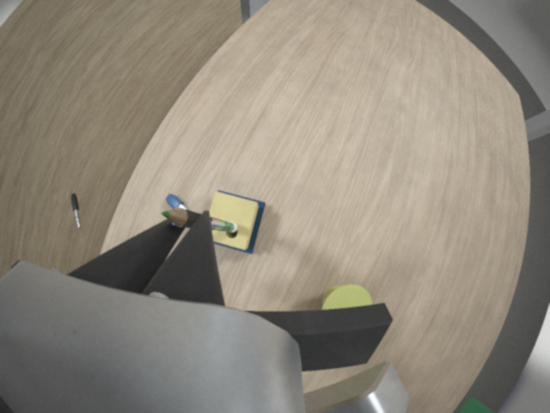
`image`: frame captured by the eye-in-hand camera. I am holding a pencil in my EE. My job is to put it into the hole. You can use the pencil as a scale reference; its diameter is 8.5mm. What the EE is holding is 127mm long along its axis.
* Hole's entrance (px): (231, 232)
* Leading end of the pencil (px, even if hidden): (232, 227)
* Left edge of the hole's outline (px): (225, 232)
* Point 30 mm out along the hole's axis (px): (226, 232)
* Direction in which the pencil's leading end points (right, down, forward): [0.00, 0.13, 0.99]

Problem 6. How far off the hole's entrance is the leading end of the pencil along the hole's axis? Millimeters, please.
Unclear from nearly end-on: probably 0 to 17 mm. A side view would help.
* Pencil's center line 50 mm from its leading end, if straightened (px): (222, 226)
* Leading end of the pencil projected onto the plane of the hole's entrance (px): (233, 227)

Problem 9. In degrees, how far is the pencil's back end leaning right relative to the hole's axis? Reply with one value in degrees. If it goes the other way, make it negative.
-3

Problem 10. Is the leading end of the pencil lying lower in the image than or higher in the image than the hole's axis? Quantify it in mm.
Higher, 4.6 mm

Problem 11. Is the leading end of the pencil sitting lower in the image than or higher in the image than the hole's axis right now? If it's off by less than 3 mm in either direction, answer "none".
Higher

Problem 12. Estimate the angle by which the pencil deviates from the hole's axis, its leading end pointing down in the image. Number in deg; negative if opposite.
1
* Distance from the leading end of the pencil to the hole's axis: 5.0 mm
